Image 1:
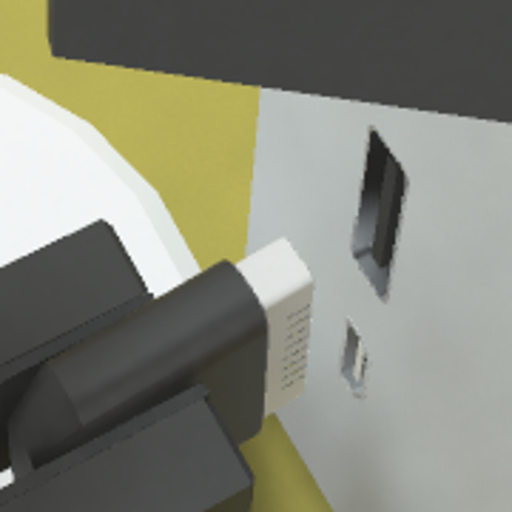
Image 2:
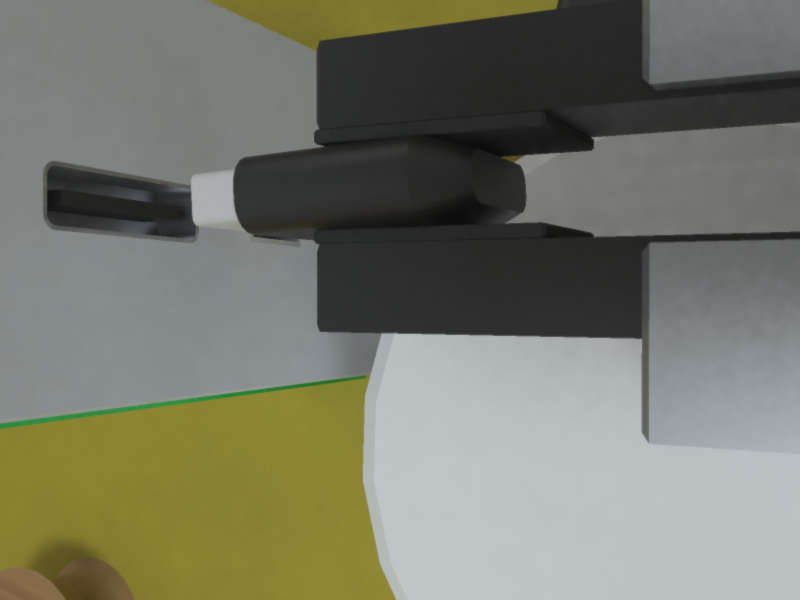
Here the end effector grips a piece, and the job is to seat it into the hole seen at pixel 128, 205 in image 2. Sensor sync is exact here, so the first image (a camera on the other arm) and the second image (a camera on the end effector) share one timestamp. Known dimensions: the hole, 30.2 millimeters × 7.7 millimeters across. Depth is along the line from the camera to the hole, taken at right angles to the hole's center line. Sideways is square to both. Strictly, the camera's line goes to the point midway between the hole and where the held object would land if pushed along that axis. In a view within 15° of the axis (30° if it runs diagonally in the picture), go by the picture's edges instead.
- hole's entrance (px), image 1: (378, 216)
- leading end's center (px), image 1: (294, 316)
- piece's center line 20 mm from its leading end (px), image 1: (159, 397)
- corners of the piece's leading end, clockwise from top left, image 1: (283, 232), (316, 277), (305, 395), (275, 350)
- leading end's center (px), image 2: (252, 208)
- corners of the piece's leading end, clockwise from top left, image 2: (189, 173), (303, 193), (304, 237), (191, 225)
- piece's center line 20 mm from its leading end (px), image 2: (372, 195)
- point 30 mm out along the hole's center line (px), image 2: (311, 193)
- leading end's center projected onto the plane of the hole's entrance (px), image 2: (190, 212)
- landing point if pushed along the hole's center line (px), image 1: (370, 274)
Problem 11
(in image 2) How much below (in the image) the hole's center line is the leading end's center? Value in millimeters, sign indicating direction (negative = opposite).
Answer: 1
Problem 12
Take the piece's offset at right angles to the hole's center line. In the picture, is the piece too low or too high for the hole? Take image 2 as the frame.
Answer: It's too low in the picture.
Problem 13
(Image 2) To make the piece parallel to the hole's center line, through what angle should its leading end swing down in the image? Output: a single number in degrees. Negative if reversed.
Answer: -2
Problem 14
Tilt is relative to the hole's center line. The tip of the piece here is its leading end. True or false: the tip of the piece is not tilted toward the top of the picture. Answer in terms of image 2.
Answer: True
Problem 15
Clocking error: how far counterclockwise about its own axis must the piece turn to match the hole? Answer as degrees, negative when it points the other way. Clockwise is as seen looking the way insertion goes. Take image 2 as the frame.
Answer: -1
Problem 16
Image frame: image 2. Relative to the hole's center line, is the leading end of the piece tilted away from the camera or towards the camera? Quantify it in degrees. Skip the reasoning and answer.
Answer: 1° towards
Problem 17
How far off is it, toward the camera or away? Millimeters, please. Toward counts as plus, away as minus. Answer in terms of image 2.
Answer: -14 mm
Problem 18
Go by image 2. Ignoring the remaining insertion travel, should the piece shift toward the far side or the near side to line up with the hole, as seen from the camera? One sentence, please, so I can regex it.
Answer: It should shift toward the near side.
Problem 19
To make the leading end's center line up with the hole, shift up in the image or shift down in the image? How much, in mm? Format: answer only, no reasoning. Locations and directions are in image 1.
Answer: 6 mm up
